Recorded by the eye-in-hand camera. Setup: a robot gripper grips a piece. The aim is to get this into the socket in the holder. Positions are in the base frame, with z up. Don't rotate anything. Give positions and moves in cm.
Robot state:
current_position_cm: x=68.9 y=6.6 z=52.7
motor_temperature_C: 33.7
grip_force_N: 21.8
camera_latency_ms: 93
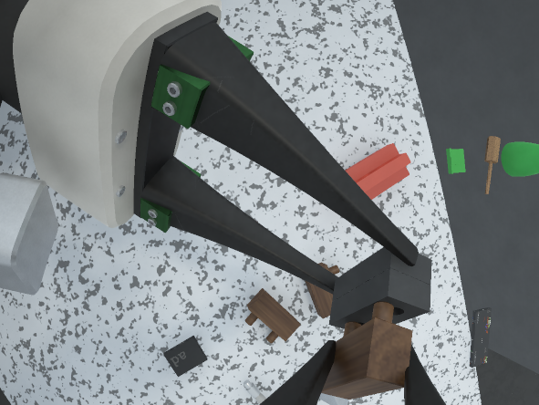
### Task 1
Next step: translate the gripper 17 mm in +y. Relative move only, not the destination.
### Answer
x=0.0 y=1.7 z=0.0
